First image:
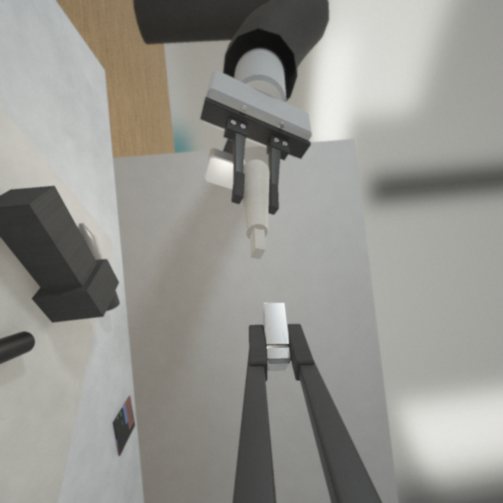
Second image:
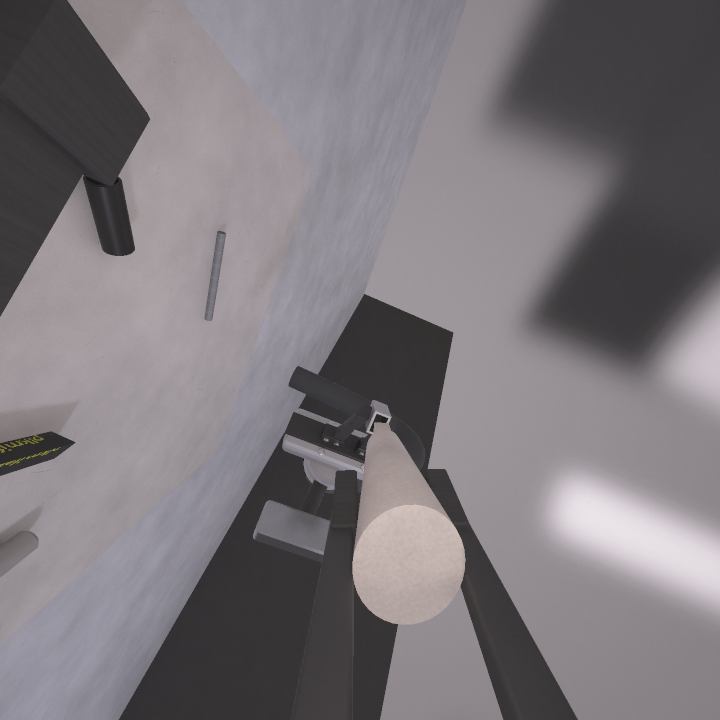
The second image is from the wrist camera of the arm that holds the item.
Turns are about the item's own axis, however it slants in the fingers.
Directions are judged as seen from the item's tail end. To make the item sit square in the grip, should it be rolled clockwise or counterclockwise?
Counterclockwise
